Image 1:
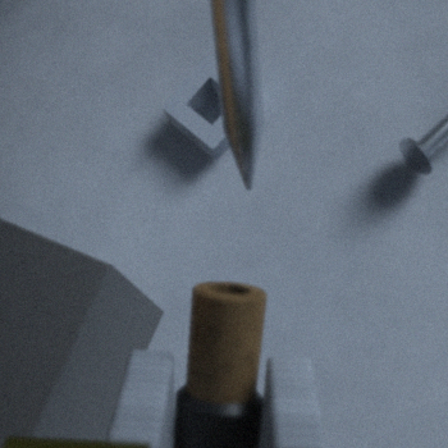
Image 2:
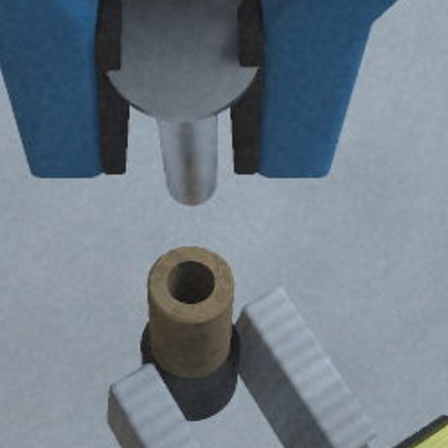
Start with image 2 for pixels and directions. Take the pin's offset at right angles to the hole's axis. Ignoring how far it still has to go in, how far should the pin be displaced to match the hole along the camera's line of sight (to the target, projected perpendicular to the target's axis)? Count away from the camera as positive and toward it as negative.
-3 mm
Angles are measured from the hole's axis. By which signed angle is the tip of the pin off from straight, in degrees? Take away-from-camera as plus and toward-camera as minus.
+18.4°
